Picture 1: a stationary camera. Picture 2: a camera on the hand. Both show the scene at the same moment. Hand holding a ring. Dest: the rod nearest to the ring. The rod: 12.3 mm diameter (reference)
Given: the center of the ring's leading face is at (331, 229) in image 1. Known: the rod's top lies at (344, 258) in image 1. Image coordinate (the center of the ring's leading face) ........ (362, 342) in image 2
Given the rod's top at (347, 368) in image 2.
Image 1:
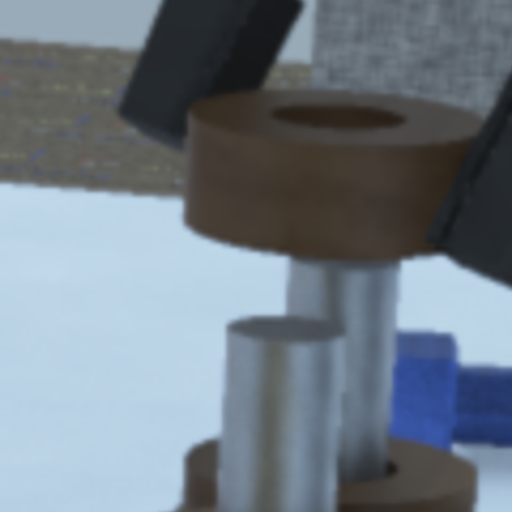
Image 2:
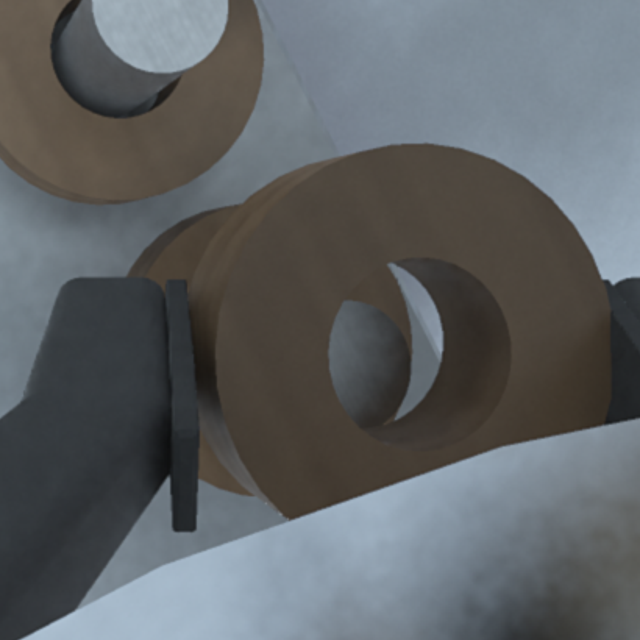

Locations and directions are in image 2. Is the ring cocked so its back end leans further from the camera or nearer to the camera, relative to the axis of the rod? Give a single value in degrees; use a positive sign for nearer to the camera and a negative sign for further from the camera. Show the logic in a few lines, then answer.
Leading end at (362, 342)
10 mm back along its center line: (408, 351)
If it were straight, that would be at (408, 351)
The difference has a component of 0.0 px further from the camera
At about 11.95 px/mm, that's 0.0 / 11.95 = 0.0 mm
Its back end leans asin(0.0 / 10) = 0° that way
Answer: 0

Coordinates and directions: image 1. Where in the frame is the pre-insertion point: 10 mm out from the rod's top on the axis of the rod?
(350, 169)

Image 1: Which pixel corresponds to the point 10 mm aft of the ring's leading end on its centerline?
(337, 139)

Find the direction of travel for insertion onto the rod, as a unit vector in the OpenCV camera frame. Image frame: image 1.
[-0.03, 0.96, 0.28]

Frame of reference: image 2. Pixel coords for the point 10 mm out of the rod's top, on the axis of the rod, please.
(389, 379)

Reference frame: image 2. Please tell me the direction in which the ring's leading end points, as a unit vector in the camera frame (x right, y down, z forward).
[-0.17, 0.03, 0.99]

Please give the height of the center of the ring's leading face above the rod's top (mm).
3.6

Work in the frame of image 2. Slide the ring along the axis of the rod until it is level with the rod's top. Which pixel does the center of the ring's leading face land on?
(348, 339)

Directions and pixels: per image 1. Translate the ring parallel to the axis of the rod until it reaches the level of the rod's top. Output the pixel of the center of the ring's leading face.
(329, 261)

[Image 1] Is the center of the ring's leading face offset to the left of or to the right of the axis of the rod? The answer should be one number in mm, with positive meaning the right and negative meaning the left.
-1.6

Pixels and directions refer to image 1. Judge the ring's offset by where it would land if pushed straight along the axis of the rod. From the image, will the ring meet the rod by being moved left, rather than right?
No
